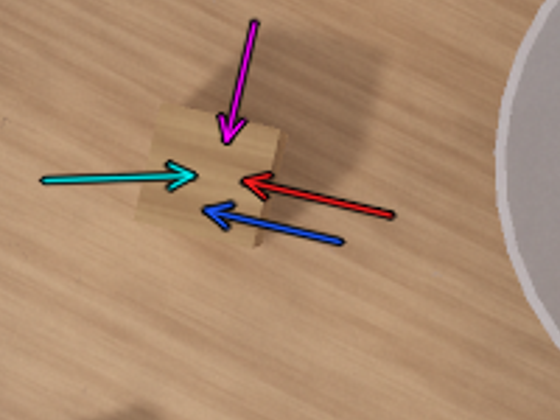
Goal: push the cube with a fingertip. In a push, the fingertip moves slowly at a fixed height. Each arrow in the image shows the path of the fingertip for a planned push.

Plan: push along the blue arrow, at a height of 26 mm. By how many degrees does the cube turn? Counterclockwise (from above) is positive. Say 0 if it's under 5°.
-19

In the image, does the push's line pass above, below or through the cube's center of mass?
Below it

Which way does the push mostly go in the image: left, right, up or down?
left

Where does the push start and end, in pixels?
From [340, 241] to [207, 210]
